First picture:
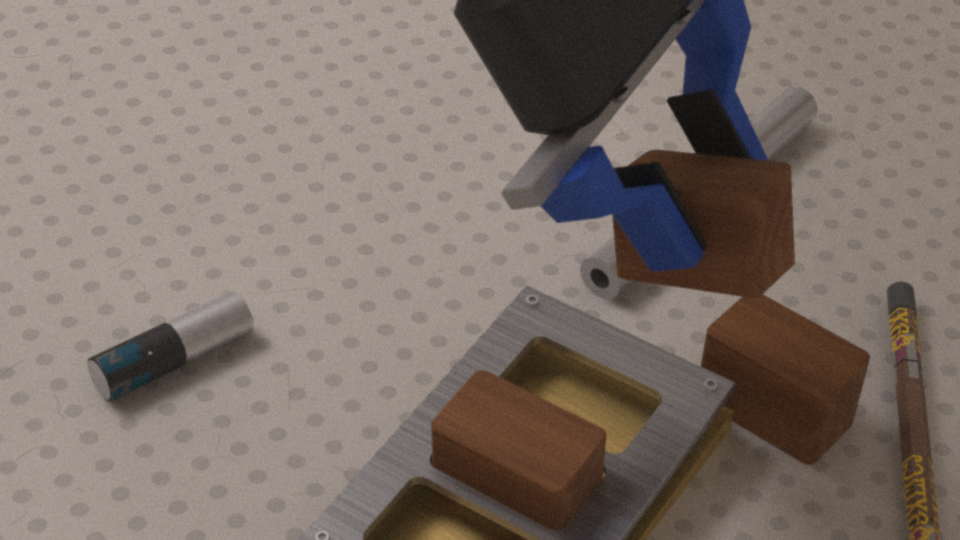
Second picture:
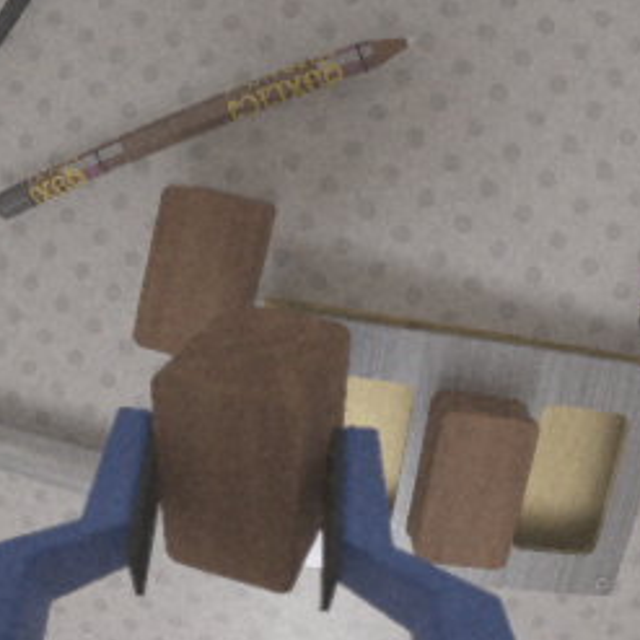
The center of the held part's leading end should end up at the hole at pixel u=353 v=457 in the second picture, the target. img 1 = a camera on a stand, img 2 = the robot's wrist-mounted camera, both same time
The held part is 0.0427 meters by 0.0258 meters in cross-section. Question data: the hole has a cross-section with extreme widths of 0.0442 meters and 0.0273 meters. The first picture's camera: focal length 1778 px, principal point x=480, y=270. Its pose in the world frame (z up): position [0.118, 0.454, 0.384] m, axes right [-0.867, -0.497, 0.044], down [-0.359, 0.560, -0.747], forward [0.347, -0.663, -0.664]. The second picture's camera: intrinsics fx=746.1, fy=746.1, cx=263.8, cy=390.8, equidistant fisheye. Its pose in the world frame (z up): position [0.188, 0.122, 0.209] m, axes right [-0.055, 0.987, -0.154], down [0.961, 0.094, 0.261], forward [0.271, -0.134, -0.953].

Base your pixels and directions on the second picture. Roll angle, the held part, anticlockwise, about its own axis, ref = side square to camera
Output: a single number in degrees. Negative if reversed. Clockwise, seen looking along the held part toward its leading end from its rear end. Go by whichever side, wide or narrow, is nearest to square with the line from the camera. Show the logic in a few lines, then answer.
Across its leading end, its midline runs from x=224, y=393 to x=342, y=420
Square to the camera, that would run from x=230, y=372 to x=334, y=441
So it's rolled about 26° anticlockwise
Answer: 26
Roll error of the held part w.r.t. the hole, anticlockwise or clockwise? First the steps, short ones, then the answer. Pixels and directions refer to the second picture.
Across its leading end, its midline runs from x=224, y=393 to x=342, y=420
Matched to the hole, that would run from x=224, y=392 to x=342, y=422
So it's rolled about 2° anticlockwise
Answer: anticlockwise
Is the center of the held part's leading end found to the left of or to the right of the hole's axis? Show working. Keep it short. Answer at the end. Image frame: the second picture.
Leading end at x=282, y=406, hole at x=353, y=457
Gap along the axis ≈ 48.0 mm
Pushed straight in, it lands at x=292, y=352
Its miss has a component of 61.7 px to the left
Scale that way ≈ 3.79 px/mm
Offset = 61.7 / 3.79 = 16.3 mm
Answer: left
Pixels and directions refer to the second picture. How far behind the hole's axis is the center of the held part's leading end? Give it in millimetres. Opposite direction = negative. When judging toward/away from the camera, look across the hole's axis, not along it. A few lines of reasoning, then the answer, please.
The second picture: leading end at x=282, y=406, hole at x=353, y=457
The first picture: leading end at x=705, y=270, hole at x=576, y=393
Let g be the gap along the axis, d the offset away from the second picture's camera, and s the offset to the right in the second picture
s ≈ -16.3 mm
In the second picture it looks -11.3 mm out along the axis: 0.36 g + 0.93 d + 0.11 s = -11.3
In the first picture it looks 35.1 mm out along the axis: 0.65 g + 0.27 d - 0.71 s = 35.1
Solving: g = 48.2 mm, d = -28.9 mm
Answer: -28.9
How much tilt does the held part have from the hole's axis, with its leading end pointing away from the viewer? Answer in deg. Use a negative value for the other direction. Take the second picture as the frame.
-16
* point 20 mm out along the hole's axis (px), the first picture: x=579, y=346
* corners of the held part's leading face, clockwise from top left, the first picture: x=616, y=278, x=658, y=244, x=796, y=262, x=757, y=298
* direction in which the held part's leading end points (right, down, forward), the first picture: [0.11, 0.92, 0.39]
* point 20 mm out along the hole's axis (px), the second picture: x=356, y=486
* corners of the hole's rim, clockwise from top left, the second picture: x=314, y=371, x=417, y=385, x=388, y=535, x=292, y=523
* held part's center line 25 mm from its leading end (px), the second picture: x=232, y=482
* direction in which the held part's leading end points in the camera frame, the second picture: [0.36, -0.50, 0.79]
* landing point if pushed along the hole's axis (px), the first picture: x=690, y=387
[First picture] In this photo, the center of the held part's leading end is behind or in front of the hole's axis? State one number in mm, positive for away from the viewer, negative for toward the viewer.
6.5
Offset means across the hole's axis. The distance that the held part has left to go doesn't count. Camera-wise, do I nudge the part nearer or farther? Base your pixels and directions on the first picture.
nearer
